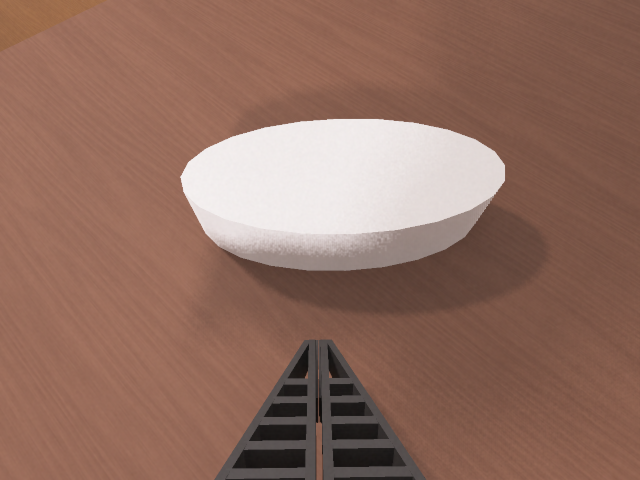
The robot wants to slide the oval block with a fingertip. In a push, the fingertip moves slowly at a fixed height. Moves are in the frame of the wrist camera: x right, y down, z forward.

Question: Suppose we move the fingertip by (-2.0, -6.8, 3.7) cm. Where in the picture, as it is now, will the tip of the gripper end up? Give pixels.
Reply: (273, 172)

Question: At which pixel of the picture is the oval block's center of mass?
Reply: (342, 195)

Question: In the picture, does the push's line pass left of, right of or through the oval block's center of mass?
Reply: Left of it

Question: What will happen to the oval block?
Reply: It slides, and turns clockwise by about 35° (seen from above).

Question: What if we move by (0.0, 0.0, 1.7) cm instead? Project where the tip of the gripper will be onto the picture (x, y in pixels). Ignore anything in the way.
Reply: (318, 338)

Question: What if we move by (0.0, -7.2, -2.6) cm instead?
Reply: (317, 118)

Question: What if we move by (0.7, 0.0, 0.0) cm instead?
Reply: (338, 351)
